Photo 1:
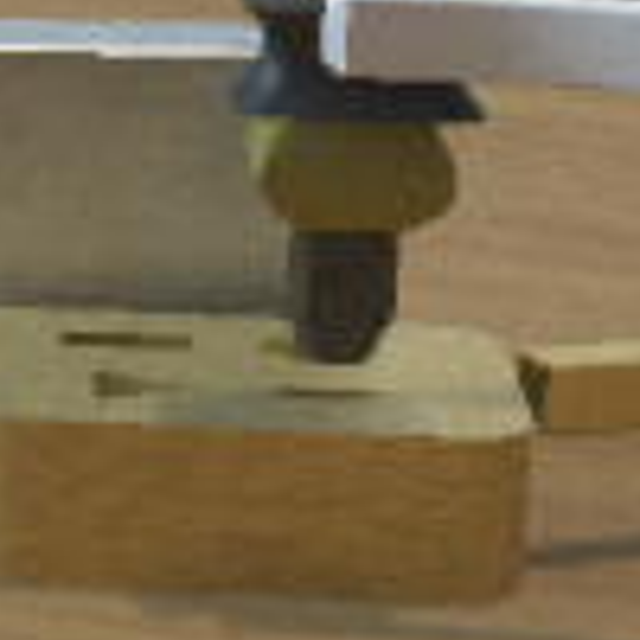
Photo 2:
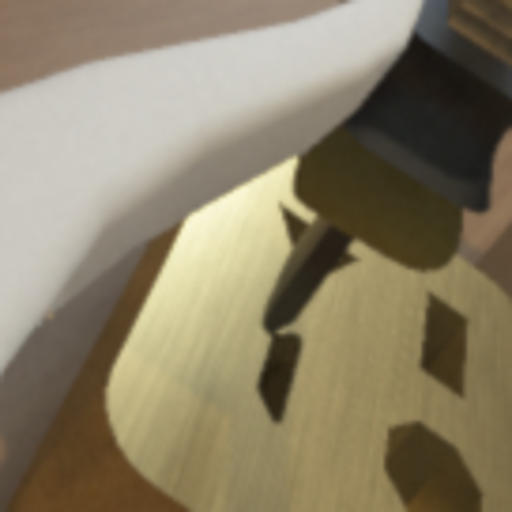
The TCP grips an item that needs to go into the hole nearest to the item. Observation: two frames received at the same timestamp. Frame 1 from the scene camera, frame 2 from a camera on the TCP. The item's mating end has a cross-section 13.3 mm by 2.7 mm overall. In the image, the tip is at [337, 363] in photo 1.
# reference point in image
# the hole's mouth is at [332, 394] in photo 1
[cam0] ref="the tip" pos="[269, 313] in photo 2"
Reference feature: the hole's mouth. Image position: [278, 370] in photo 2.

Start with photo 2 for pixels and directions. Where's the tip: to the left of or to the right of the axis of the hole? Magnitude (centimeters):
Left, 0.51 cm

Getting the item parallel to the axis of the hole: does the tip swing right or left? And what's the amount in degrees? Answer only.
Left, 3 deg
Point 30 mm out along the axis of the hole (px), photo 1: [348, 152]
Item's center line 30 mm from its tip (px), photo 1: [354, 120]
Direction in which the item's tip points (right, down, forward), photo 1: [-0.03, 0.94, 0.33]
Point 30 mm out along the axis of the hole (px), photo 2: [427, 187]
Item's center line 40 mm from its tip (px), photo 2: [456, 53]
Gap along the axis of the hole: 0.53 cm
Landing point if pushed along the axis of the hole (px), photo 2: [243, 345]
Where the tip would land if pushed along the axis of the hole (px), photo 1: [335, 405]
